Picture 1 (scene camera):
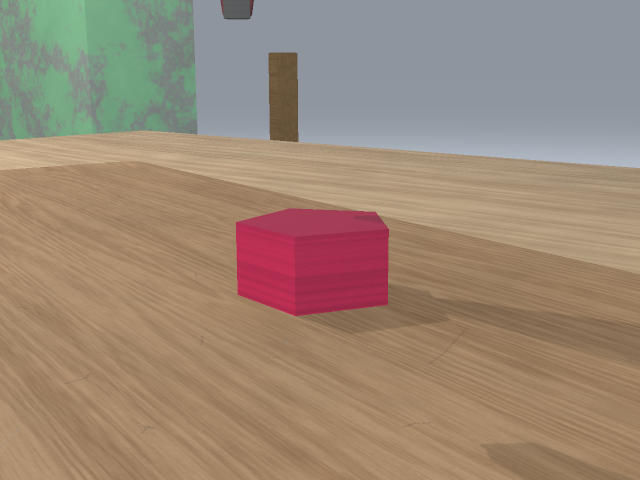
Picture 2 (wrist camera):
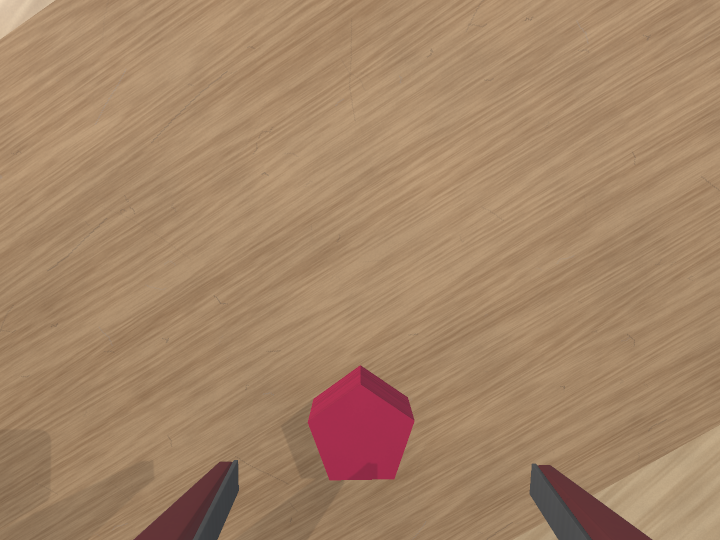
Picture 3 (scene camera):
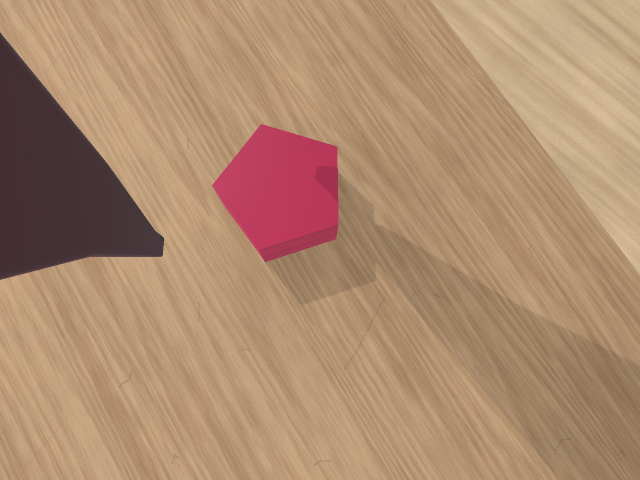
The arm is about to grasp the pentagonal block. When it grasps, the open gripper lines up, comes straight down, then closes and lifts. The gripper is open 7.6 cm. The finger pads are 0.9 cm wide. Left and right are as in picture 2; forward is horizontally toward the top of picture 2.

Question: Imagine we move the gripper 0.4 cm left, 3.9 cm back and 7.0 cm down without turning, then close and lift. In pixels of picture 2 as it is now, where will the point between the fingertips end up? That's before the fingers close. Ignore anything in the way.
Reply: (364, 456)

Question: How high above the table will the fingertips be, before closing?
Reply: 1.2 cm

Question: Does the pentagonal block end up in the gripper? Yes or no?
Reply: Yes

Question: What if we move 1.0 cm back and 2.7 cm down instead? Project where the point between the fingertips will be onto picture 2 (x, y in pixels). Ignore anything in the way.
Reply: (378, 450)

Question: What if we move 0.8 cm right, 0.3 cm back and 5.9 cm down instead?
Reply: (393, 389)

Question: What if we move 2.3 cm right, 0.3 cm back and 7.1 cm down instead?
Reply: (425, 378)

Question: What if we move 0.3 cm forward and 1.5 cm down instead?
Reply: (381, 434)
